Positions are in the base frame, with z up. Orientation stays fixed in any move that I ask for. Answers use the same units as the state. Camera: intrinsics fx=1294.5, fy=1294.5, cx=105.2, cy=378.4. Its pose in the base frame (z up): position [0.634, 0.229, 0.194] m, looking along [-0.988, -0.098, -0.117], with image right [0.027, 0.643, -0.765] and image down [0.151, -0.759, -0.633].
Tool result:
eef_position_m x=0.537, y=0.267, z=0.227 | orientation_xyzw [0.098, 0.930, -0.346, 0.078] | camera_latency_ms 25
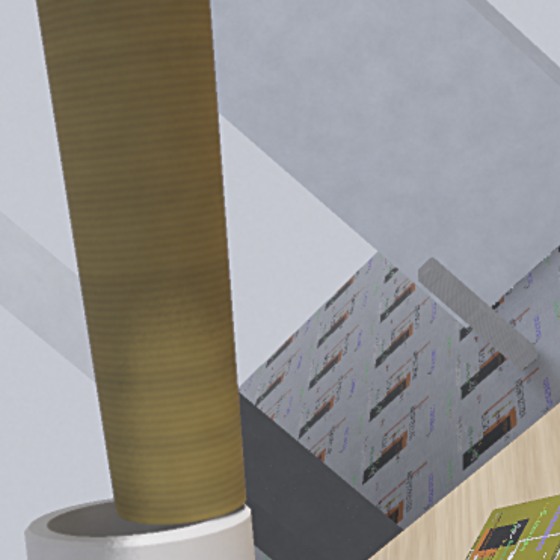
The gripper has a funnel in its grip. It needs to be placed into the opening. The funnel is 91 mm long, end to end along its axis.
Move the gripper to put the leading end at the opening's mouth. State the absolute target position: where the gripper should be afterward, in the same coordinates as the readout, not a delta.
x=0.537, y=0.264, z=0.229
